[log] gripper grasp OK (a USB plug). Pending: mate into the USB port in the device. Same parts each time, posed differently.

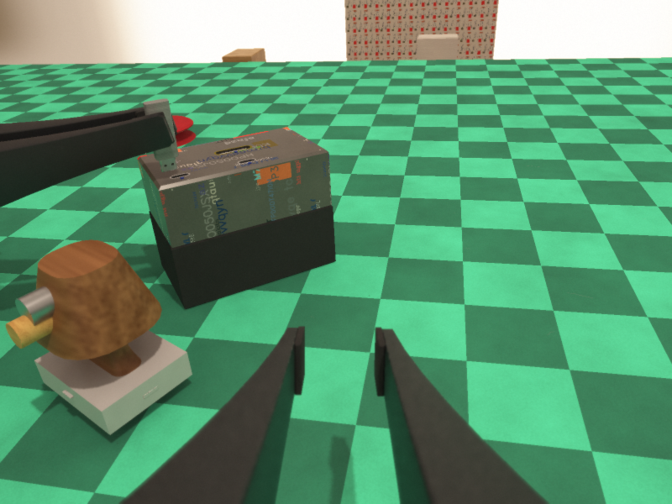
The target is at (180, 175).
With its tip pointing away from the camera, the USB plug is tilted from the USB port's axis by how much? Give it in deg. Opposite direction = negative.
3

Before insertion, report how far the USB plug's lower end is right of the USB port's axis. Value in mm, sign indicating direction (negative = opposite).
-4.5
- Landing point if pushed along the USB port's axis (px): (170, 175)
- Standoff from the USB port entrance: 3.0 mm

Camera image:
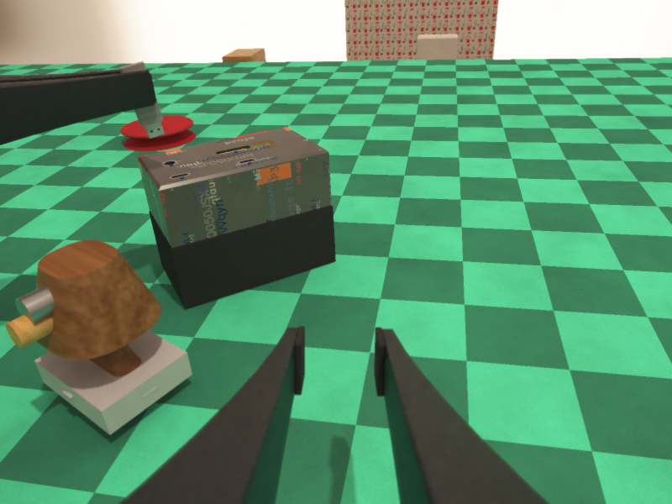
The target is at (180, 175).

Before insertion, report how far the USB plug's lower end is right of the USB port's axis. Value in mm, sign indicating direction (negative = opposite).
-7.2
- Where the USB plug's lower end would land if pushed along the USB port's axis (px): (164, 172)
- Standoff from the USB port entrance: 19.5 mm

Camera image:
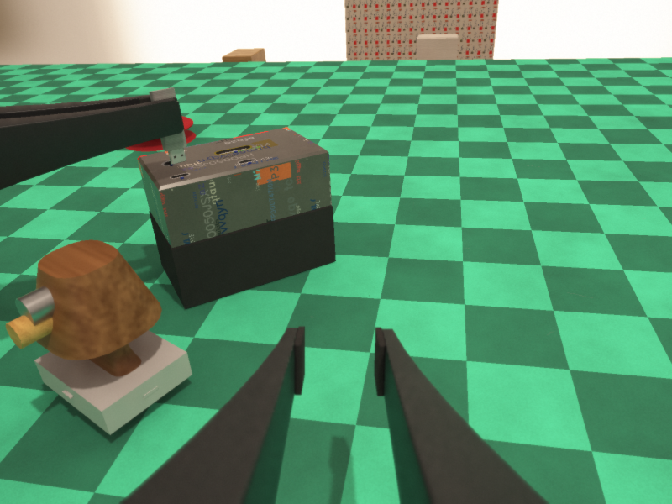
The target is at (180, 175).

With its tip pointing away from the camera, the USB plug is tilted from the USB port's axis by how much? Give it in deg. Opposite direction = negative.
-9

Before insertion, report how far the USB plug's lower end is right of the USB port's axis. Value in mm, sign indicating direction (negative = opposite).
0.8
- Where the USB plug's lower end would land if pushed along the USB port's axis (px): (182, 178)
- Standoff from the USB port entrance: 8.4 mm

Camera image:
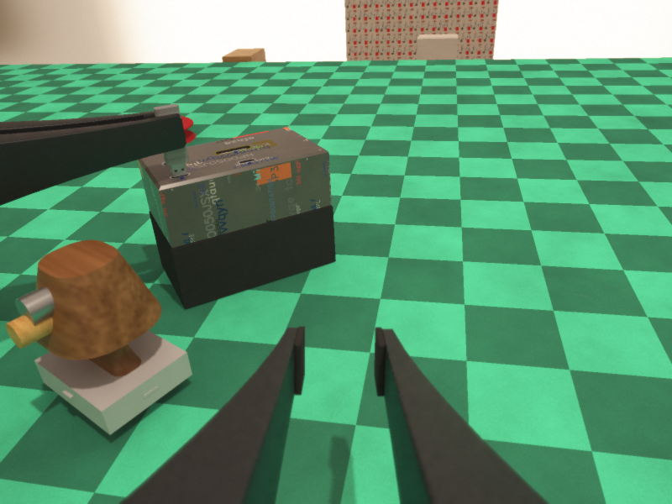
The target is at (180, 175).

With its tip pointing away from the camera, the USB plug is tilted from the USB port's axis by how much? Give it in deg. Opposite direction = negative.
0

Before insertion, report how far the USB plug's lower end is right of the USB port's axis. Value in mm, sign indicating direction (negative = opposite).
0.0
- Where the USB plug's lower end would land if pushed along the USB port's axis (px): (180, 175)
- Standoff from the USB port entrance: 0.1 mm
